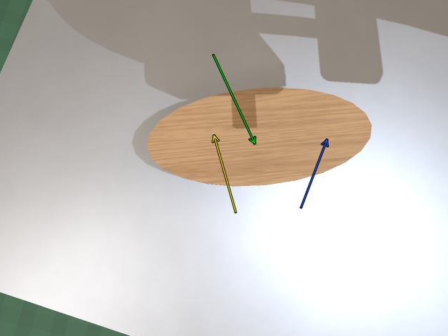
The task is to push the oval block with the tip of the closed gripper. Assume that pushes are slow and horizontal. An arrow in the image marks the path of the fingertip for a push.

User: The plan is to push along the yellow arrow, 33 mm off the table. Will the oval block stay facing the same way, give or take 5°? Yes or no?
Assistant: No
